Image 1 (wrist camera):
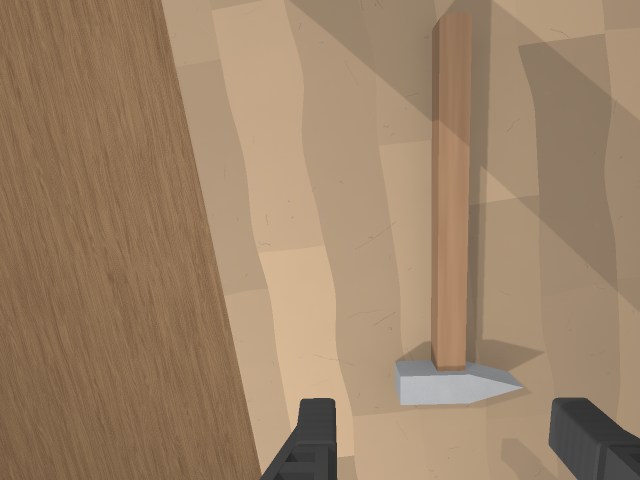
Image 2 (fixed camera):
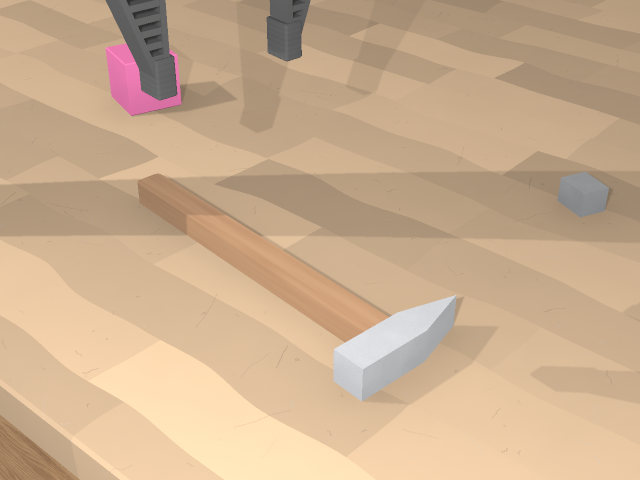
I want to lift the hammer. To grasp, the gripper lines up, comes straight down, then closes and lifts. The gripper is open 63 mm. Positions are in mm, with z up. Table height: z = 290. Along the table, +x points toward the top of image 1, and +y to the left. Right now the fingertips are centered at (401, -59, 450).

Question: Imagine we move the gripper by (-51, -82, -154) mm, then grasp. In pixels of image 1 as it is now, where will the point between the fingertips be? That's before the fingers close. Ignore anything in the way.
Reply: (486, 349)

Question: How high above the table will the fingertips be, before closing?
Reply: 6 mm

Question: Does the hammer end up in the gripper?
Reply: No.
